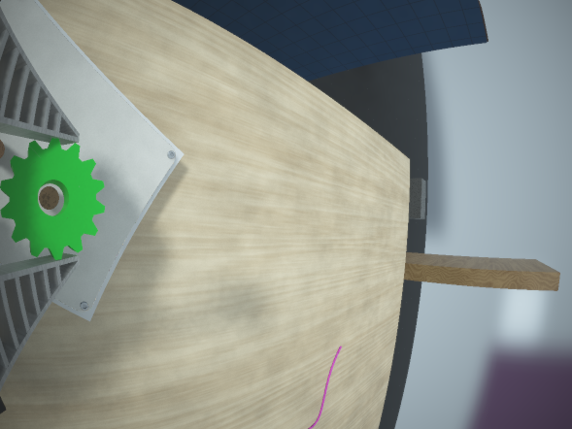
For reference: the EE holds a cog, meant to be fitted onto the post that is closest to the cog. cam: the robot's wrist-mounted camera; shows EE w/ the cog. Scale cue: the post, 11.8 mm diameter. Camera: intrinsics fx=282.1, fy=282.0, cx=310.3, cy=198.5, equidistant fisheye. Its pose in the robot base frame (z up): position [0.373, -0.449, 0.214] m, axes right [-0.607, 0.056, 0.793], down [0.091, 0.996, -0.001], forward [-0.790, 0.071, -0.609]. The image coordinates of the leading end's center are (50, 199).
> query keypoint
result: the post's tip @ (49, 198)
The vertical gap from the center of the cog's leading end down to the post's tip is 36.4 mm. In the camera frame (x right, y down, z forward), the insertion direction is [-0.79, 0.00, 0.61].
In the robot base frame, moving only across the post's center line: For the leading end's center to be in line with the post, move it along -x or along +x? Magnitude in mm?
1 mm +x
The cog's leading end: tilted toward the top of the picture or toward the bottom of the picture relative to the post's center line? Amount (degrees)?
3° down
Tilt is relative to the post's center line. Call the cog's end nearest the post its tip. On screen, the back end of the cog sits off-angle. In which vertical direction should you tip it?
Down
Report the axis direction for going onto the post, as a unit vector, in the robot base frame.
[0.00, 0.00, -1.00]
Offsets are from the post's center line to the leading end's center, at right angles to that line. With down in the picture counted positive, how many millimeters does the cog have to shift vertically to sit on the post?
-1 mm
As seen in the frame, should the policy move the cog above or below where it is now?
Above
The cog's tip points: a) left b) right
a
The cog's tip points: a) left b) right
a
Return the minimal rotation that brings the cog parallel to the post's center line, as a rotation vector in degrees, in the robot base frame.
[-3, 7, 0]
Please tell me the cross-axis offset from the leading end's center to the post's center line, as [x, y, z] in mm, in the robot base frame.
[0.8, -1.0, 0.0]
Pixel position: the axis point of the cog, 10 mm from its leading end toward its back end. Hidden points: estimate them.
(52, 198)
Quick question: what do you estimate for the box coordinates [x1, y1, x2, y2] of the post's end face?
[38, 186, 59, 209]
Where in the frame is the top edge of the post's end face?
(49, 186)
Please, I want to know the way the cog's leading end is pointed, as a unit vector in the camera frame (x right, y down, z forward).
[-0.86, 0.06, 0.51]
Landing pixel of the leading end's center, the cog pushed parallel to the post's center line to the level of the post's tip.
(50, 199)
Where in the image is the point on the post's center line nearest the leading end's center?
(48, 197)
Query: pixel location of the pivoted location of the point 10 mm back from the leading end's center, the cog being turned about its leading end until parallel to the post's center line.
(49, 199)
